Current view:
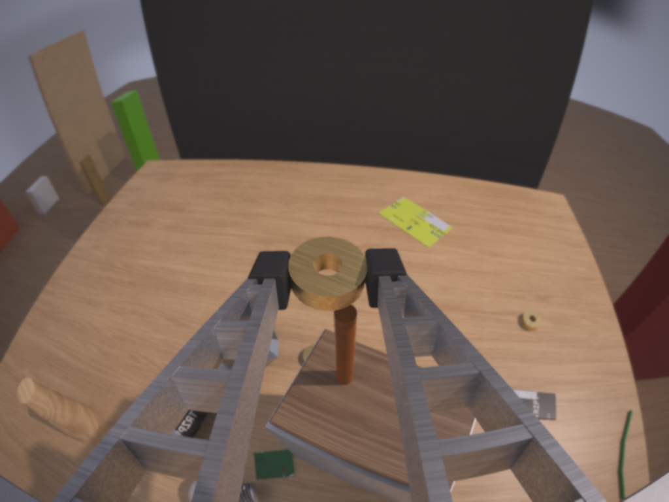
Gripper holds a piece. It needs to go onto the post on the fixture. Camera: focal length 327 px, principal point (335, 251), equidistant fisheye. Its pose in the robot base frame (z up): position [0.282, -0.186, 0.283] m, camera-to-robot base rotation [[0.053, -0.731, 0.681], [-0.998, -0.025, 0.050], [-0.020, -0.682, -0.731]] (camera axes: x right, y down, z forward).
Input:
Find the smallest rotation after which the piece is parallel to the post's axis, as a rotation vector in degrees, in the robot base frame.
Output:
[-3, 0, 0]

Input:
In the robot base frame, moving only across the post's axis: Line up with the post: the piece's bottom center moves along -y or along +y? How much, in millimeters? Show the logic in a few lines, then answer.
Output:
Move right ≈ 5.4 mm, along [0.07, -1.00, 0.00]
Move to the far side ≈ -4.5 mm, along [1.00, 0.07, 0.00]
y: 5.4 × -1.0 + -4.5 × 0.07 = -5.7 mm
Answer: 5.7 mm -y

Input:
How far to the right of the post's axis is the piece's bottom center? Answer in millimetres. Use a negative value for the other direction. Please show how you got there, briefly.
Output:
Bottom at (327, 279), post at (345, 312)
Gap along the axis ≈ 12.2 mm
Pushed straight on, it lands at (328, 302)
Its miss has a component of 16.1 px left
Scale that way ≈ 3.0 px/mm
Offset = 16.1 / 3.0 = 5.4 mm
Answer: -5.4

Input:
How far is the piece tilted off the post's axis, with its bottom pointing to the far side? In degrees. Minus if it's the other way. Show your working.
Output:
Bottom at (327, 279)
10 mm back along its center line: (328, 258)
If it were straight, that would be at (326, 258)
The difference has a component of 0.0 px to the far side
At about 2.61 px/mm, that's 0.0 / 2.61 = 0.0 mm
Its top leans asin(0.0 / 10) = 0° that way
Answer: 0

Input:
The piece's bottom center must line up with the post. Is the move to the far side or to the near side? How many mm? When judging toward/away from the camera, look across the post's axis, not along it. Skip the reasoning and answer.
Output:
4.5 mm to the near side

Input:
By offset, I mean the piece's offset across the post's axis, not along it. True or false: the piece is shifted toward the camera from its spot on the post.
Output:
False

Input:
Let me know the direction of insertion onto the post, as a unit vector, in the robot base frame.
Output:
[0.00, 0.00, -1.00]

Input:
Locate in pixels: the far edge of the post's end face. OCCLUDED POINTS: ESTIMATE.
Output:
(345, 303)

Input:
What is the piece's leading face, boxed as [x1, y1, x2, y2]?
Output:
[290, 252, 364, 311]

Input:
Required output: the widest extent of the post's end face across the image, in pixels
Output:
23

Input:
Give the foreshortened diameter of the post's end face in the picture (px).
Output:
20

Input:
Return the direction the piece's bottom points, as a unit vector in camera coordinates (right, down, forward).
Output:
[-0.03, 0.68, 0.73]

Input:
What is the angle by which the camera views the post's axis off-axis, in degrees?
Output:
32
